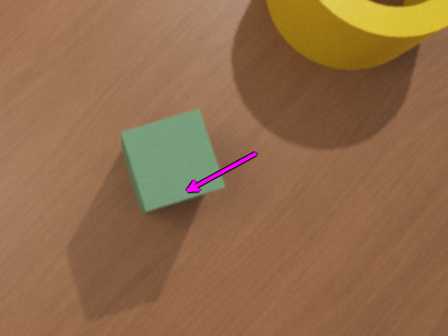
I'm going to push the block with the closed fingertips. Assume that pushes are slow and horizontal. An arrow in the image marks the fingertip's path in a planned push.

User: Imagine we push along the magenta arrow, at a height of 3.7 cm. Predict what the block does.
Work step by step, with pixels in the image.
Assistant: The push goes from [255, 153] to [188, 190].
In the image, it goes mostly left.
The center of mass is at [167, 166].
The push's line passes below the center of mass.
Pushing left, below the center of mass, turns it clockwise.
Answer: It slides, and turns clockwise by about 25° (seen from above).
